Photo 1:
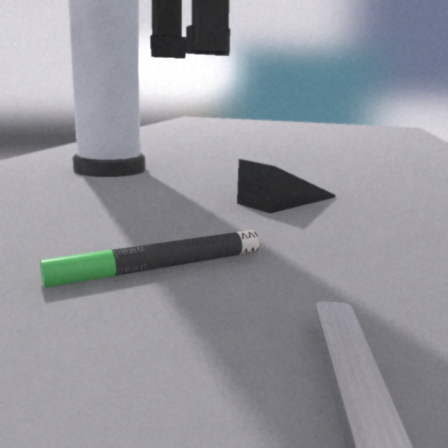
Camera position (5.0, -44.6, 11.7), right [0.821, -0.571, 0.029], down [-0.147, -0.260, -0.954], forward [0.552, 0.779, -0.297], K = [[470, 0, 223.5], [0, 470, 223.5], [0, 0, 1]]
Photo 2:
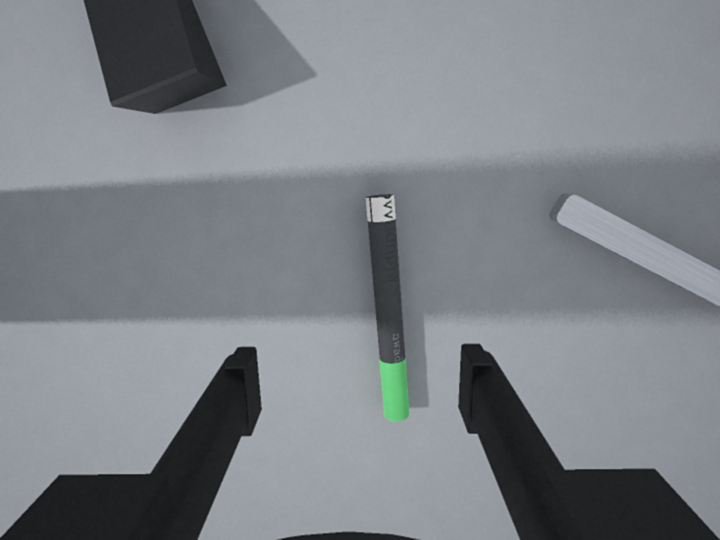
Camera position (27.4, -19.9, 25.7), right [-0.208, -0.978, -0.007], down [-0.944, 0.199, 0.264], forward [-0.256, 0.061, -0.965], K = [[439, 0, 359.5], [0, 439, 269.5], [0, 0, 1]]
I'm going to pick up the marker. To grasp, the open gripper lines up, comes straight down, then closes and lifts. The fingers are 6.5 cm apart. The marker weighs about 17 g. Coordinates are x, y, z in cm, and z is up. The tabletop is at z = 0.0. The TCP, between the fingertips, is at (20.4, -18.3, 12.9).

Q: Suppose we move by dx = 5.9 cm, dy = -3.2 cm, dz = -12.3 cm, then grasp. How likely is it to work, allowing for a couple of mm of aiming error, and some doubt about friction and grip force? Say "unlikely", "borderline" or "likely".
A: unlikely

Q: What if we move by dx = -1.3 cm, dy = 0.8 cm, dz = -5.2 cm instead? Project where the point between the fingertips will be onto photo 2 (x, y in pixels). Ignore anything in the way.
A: (349, 347)

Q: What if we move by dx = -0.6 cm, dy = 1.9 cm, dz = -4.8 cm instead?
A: (320, 343)

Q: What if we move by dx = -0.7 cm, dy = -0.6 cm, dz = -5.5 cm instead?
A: (377, 327)

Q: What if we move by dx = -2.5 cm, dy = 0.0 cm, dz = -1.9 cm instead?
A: (373, 410)

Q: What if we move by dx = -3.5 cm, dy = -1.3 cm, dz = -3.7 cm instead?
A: (405, 400)

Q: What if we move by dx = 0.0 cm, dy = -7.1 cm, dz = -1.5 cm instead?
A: (557, 318)

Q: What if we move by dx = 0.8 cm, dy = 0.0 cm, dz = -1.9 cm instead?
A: (354, 332)

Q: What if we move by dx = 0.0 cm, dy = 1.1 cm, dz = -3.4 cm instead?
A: (332, 340)
